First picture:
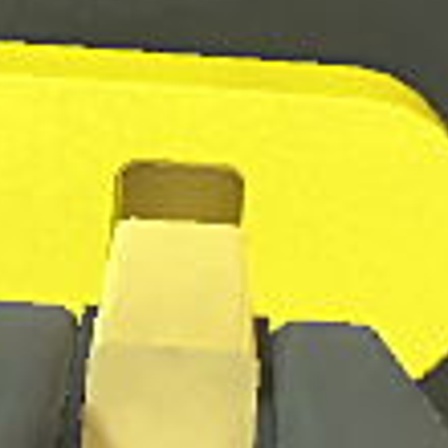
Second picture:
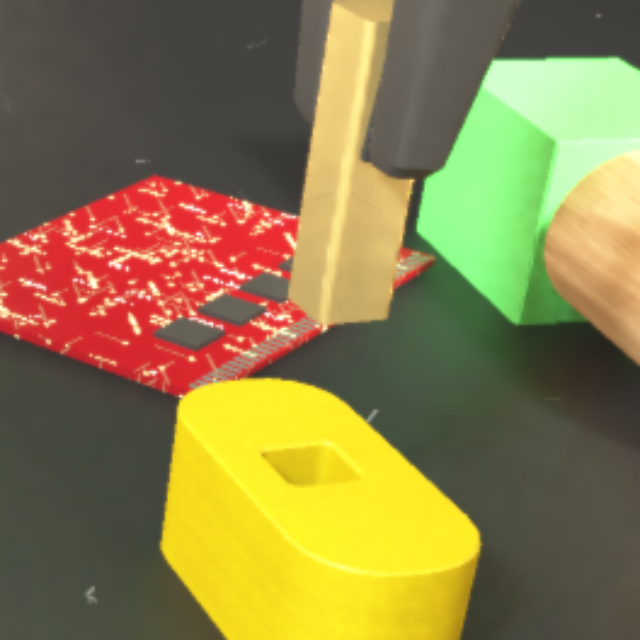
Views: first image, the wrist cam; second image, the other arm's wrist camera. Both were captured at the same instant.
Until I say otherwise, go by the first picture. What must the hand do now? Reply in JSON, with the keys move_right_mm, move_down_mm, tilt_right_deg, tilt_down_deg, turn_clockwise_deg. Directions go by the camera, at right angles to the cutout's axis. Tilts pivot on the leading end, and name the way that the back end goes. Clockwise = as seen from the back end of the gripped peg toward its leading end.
{"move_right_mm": -0.2, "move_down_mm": 0.0, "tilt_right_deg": 0, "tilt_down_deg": 0, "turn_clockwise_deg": 0}
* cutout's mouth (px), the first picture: [179, 229]
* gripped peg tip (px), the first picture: [177, 288]
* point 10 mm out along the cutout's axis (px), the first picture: [177, 254]
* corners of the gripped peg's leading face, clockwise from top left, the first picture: [115, 217], [249, 226], [239, 359], [105, 350]
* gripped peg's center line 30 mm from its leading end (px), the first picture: [170, 399]
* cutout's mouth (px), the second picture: [311, 462]
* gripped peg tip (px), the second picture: [337, 306]
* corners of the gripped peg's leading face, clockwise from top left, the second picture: [284, 294], [353, 288], [391, 318], [319, 325]
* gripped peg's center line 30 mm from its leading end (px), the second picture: [377, 67]
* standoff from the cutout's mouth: 22 mm
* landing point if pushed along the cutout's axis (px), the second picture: [310, 462]
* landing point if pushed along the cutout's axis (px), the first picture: [182, 229]
